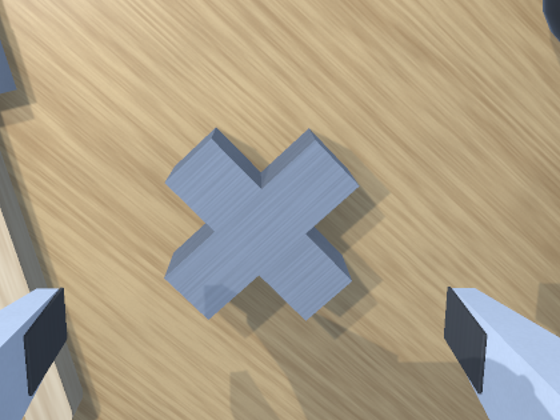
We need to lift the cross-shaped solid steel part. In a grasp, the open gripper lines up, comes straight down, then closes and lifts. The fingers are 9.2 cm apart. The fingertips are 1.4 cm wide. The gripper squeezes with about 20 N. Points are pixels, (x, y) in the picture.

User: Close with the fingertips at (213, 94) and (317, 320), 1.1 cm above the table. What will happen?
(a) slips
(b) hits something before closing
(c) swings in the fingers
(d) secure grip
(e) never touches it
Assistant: d
